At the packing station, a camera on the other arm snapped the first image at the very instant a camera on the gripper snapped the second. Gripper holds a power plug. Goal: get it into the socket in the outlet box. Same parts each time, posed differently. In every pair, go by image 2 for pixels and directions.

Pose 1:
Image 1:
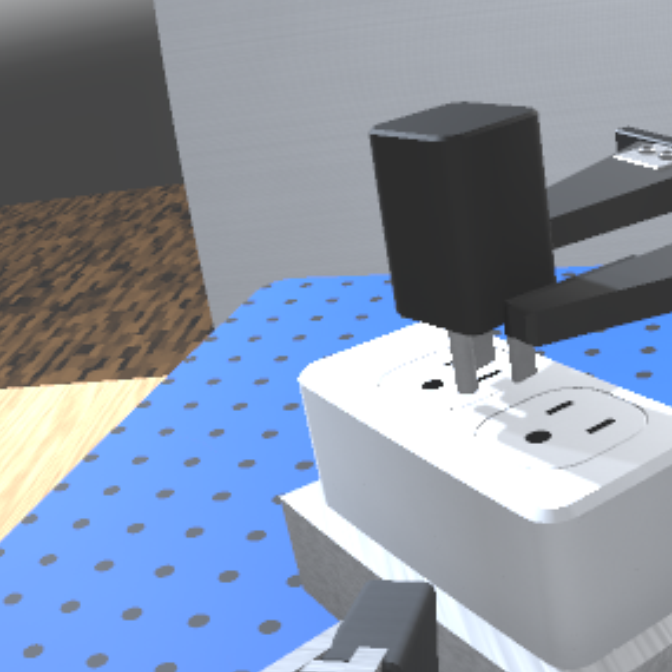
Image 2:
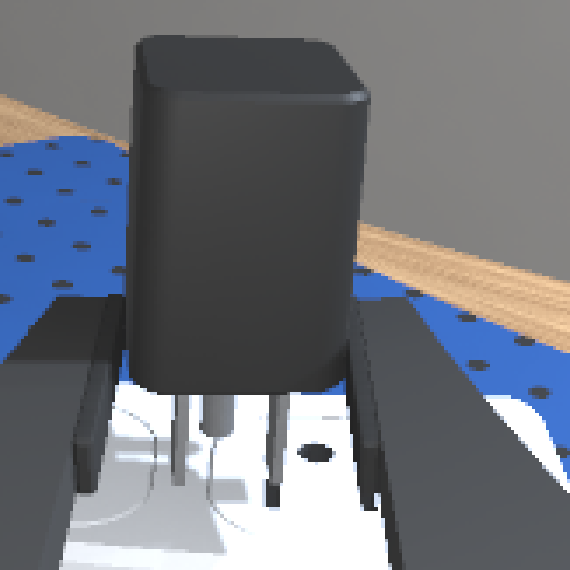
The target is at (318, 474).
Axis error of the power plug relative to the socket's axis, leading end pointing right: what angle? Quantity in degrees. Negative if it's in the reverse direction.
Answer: 0
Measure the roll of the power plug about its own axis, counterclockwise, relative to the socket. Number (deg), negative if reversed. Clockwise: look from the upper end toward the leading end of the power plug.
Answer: 8
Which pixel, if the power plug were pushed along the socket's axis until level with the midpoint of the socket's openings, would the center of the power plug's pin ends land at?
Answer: (220, 470)

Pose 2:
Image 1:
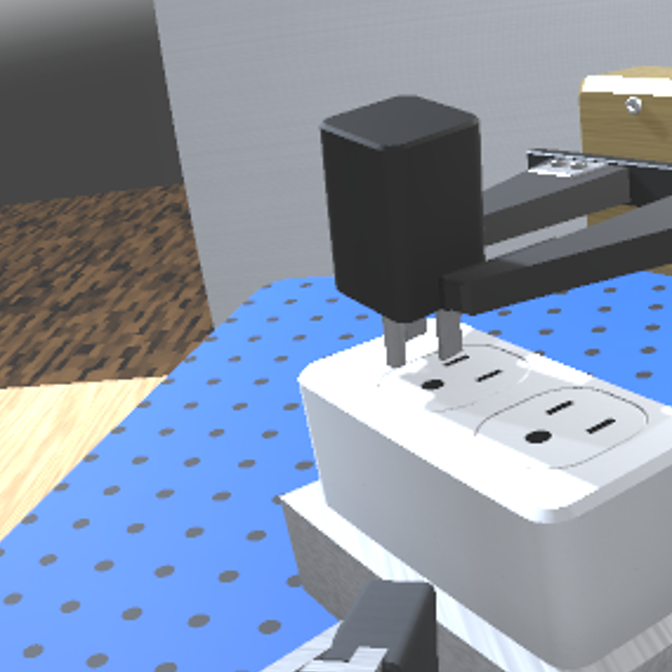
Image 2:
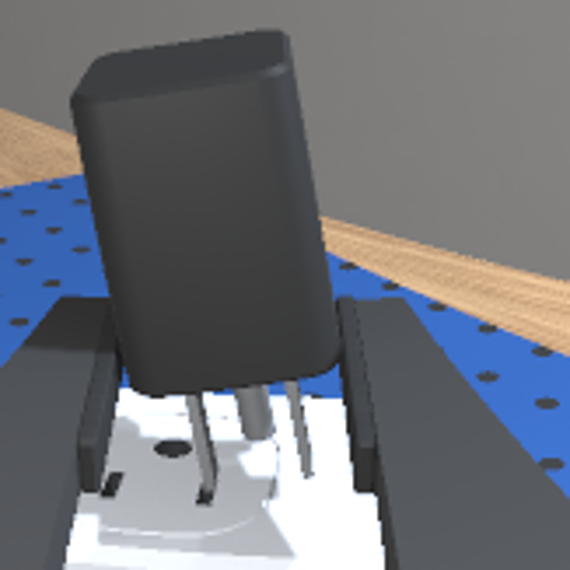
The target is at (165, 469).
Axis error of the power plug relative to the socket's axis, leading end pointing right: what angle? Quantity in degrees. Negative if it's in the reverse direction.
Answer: 9
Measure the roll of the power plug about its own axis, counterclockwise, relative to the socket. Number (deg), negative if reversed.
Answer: 6
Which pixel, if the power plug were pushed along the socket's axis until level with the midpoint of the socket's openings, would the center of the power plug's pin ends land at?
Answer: (260, 468)

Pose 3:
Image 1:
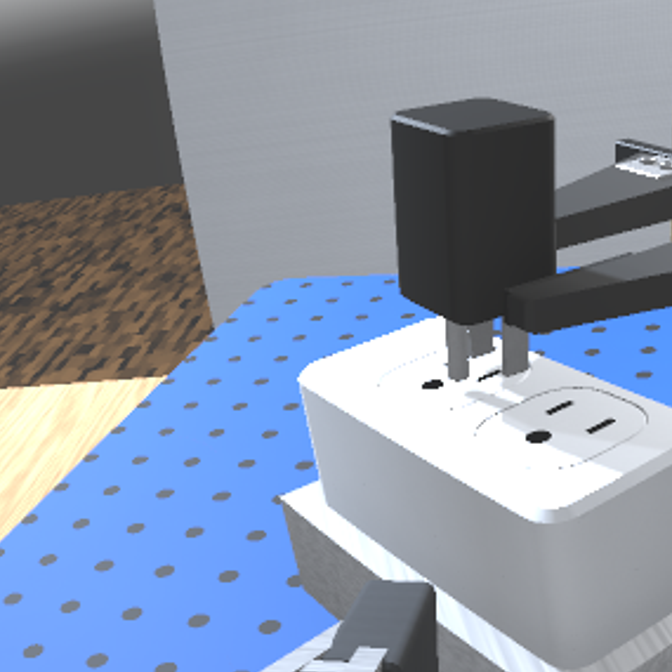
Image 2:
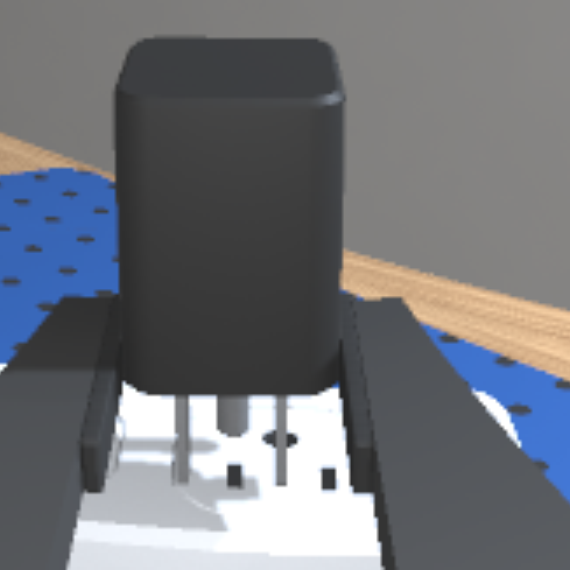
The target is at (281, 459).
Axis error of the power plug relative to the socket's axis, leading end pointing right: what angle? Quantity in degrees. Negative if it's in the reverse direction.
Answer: 3
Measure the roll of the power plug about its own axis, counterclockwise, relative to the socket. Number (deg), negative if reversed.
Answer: 0
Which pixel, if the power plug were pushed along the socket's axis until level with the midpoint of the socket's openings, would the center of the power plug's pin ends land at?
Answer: (232, 466)
